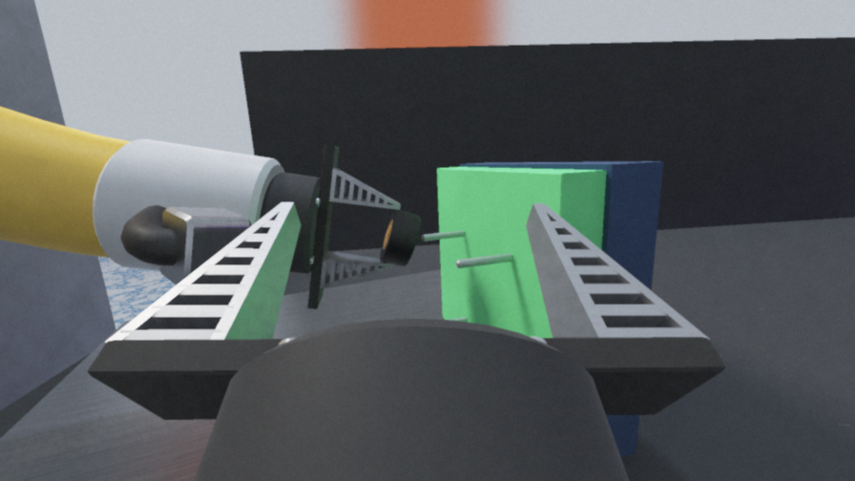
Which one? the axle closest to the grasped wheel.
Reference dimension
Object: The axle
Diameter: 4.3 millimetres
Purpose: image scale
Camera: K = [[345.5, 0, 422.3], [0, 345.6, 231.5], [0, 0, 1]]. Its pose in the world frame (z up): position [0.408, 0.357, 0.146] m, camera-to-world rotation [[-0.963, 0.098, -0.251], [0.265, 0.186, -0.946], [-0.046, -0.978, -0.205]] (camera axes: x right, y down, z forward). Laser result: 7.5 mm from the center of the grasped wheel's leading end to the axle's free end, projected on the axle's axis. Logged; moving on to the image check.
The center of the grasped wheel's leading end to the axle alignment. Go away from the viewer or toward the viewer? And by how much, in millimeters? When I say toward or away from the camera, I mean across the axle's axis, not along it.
Hard to tell from this view: somewhere between 4.0 mm toward and 8.0 mm away. A closer look or another angle would help.

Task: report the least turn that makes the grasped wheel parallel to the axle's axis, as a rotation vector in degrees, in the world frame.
[0, 22, 6]

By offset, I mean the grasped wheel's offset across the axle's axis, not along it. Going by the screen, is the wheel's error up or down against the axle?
The error is down on the screen.

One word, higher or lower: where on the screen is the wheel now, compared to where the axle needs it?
lower

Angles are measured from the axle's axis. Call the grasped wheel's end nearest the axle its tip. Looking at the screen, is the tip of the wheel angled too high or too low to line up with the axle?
Too low

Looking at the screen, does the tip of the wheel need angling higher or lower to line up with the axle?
Higher
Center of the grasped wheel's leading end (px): [411, 241]
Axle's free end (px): [422, 238]
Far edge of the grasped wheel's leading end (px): [406, 242]
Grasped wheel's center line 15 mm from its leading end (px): [389, 234]
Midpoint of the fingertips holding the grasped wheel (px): [395, 235]
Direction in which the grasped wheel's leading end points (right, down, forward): [0.93, 0.29, 0.21]
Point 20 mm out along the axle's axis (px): [392, 241]
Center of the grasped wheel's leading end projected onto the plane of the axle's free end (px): [422, 240]
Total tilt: 22.5°
